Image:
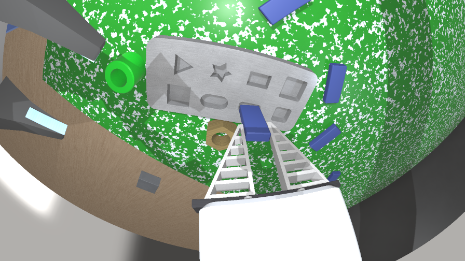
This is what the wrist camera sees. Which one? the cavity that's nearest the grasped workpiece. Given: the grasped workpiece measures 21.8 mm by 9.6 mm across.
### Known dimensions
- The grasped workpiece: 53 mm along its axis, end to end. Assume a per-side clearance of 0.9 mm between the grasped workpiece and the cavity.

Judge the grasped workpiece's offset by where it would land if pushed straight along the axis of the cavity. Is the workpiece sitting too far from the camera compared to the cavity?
No
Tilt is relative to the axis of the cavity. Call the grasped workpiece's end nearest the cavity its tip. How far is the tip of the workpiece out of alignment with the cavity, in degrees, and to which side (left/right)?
4 degrees, left
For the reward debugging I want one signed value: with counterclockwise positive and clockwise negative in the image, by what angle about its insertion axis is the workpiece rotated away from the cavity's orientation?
8°
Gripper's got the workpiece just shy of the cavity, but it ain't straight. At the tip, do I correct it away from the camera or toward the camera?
Toward
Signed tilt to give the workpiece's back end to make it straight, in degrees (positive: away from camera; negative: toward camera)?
+6°
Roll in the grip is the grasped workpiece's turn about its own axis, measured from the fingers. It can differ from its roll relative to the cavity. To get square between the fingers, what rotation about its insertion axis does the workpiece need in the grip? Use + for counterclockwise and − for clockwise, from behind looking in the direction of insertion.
8°
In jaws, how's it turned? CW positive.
+8°
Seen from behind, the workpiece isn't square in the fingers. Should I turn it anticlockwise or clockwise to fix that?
anticlockwise
